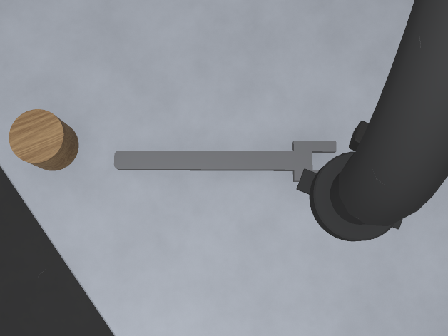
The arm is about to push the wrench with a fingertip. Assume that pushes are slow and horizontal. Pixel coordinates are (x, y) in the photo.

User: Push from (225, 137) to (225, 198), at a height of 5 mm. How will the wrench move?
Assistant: It slides, and turns counterclockwise by about 30° (seen from above).
